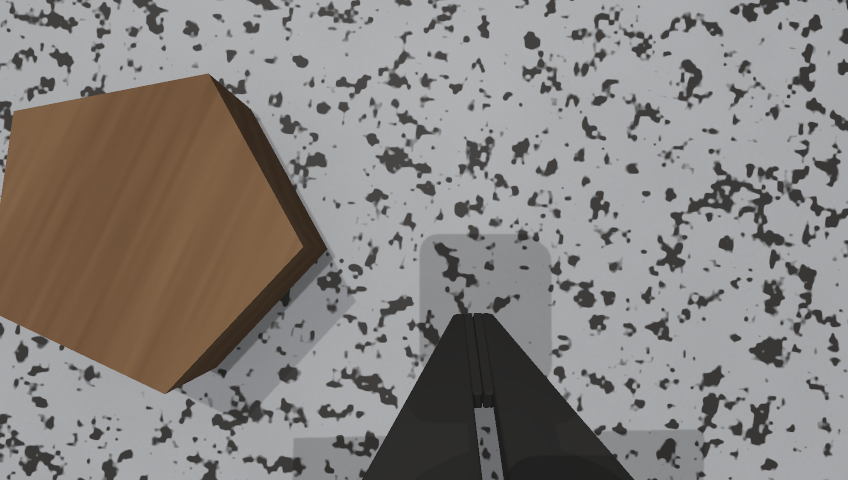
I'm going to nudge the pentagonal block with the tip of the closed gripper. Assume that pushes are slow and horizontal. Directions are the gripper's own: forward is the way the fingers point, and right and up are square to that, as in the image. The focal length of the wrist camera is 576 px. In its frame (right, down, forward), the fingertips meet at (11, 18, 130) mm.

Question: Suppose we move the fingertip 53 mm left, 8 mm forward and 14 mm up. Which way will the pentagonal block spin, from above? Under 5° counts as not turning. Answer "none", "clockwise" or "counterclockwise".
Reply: none
